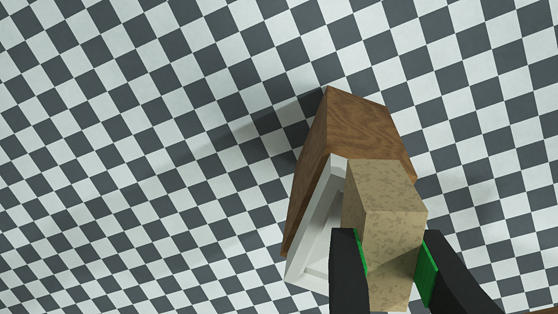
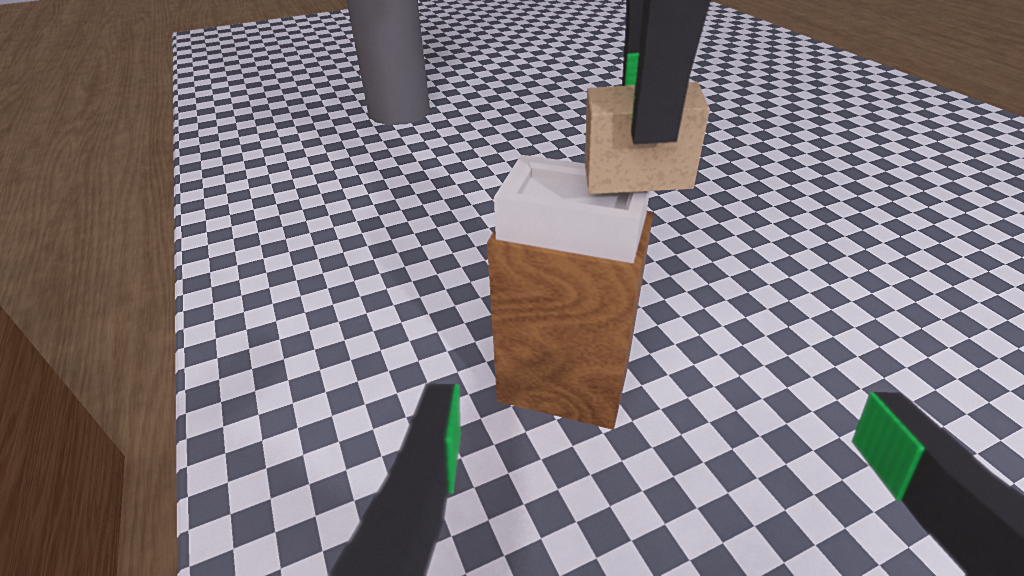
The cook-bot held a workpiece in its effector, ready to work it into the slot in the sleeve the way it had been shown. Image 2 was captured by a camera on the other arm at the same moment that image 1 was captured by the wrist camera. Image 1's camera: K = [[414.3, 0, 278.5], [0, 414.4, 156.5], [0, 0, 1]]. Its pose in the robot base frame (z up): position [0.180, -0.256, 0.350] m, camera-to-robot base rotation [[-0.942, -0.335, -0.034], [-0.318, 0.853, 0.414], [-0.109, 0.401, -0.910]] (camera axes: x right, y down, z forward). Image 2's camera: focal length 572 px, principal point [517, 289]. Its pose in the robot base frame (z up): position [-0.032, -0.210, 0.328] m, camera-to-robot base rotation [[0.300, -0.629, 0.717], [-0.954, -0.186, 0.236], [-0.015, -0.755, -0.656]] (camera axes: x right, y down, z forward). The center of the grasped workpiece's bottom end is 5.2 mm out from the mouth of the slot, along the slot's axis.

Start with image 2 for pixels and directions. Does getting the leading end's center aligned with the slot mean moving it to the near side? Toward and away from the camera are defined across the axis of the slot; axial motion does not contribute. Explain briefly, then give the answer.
Image 2: leading end at [637, 177], slot at [575, 184]
Image 1: leading end at [366, 204], slot at [346, 245]
Let g be the gap along the axis, d the offset away from image 2's camera, and s the offset to the right in image 2
s ≈ 20.7 mm
In image 2 it looks 3.2 mm out along the axis: 0.86 g + 0.51 d - 0.03 s = 3.2
In image 1 it looks 7.4 mm across the axis (right is positive): -0.95 d + 0.3 s = 7.4
Solving: g = 5.2 mm, d = -1.3 mm
Answer: no
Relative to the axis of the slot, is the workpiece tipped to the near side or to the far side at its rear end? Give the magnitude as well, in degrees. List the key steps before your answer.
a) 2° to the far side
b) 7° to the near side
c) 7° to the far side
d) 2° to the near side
If it were straight, the workpiece would be seen about 61° from end-on
It's seen about 54° from end-on
Its rear end leans 61 - 54 = 7° to the near side, so its leading end points to the far side
Answer: b
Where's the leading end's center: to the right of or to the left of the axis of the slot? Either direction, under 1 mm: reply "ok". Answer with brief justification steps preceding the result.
Leading end at [637, 177], slot at [575, 184]
Gap along the axis ≈ 5.2 mm
Pushed straight in, it lands at [635, 190]
Its miss has a component of 60.3 px right
Scale that way ≈ 2.91 px/mm
Offset = 60.3 / 2.91 = 20.7 mm
Answer: right
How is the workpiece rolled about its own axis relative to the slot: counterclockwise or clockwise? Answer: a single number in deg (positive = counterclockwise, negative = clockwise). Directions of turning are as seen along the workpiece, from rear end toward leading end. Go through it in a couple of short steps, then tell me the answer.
Across its leading end, its midline runs from [587, 179] to [687, 174]
Matched to the slot, that would run from [588, 171] to [687, 184]
So it's rolled about 17° counterclockwise
Answer: +17
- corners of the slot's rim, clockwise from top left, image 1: [340, 193], [393, 212], [350, 291], [303, 274]
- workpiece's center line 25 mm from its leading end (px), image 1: [383, 255]
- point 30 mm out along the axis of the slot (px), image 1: [349, 305]
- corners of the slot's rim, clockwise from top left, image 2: [531, 164], [633, 178], [624, 207], [515, 190]
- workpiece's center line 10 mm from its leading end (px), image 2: [640, 152]
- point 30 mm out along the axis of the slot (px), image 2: [580, 101]
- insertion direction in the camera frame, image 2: [0.01, 0.75, 0.66]
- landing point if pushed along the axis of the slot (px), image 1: [365, 197]
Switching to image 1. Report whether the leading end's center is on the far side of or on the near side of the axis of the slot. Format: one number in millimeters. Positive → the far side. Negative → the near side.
-19.0
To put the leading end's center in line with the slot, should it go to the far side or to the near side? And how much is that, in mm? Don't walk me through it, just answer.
far side, 19.0 mm
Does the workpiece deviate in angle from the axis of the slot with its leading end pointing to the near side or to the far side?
near side
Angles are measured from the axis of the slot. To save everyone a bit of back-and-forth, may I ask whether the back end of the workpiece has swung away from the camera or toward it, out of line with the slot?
Away
